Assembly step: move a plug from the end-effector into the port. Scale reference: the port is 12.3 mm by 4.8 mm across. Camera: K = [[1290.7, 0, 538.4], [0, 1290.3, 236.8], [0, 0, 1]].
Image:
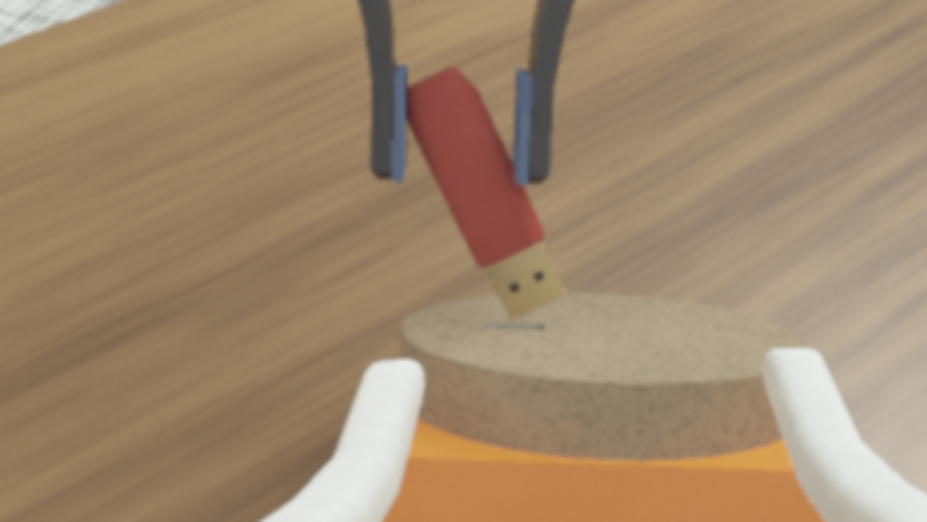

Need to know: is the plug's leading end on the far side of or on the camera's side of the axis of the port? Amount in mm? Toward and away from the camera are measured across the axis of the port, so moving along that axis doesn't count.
Hard to tell from this view: somewhere between 6 mm to the camera's side and 5 mm to the far side. A closer look or another angle would help.
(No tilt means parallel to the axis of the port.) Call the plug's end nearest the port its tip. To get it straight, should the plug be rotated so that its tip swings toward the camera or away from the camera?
Toward the camera
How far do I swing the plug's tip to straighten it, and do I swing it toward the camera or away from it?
5.1°, toward the camera
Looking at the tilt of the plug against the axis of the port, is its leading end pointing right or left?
right
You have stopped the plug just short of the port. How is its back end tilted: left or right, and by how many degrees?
Left, 27.1°
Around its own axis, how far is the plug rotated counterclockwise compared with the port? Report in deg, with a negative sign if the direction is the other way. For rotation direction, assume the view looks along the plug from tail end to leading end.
3.6
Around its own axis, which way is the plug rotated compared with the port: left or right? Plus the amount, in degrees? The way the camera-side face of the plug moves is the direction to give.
3.6° right
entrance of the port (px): (512, 326)
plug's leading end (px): (537, 304)
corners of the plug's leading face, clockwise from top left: (509, 315), (564, 289), (566, 294), (511, 320)
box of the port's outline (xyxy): [480, 322, 543, 329]
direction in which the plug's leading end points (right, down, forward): [0.42, 0.88, 0.21]
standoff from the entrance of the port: 5 mm
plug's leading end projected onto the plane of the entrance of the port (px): (537, 327)
